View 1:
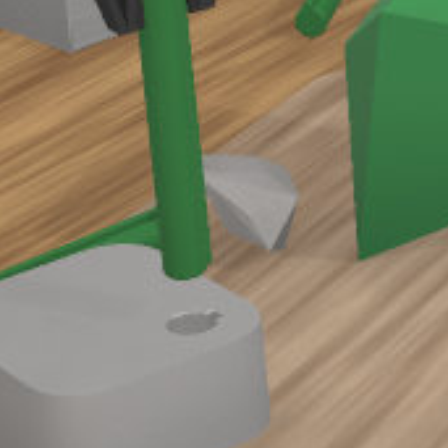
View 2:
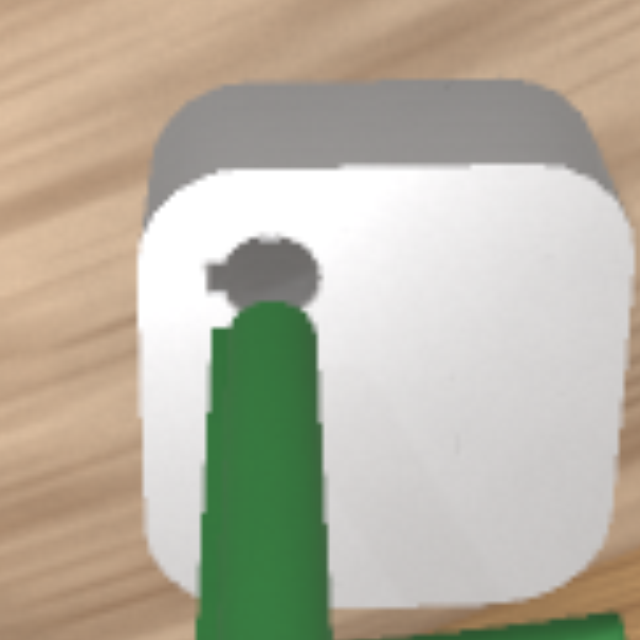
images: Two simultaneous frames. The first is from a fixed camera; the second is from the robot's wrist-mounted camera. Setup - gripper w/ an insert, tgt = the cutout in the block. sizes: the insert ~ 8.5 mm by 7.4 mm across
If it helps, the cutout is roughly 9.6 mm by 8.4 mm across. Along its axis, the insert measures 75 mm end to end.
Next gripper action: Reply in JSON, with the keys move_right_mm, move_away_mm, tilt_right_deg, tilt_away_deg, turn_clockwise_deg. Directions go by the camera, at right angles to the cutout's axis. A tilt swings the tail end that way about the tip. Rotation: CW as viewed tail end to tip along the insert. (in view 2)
{"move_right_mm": -0.1, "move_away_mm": -0.2, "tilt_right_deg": 0, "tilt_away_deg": 0, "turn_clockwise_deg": 0}
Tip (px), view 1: (185, 271)
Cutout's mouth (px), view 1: (191, 322)
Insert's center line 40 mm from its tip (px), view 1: (162, 51)
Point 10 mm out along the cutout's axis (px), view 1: (186, 269)
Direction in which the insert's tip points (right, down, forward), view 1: [0.05, 0.93, 0.35]
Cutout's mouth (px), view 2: (270, 279)
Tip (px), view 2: (271, 335)
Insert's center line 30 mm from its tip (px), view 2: (273, 551)
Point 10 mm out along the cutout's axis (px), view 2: (270, 336)
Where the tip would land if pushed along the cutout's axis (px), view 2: (271, 280)
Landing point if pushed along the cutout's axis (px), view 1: (190, 322)

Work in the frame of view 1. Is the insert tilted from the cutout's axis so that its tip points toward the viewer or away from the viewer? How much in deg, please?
0 deg
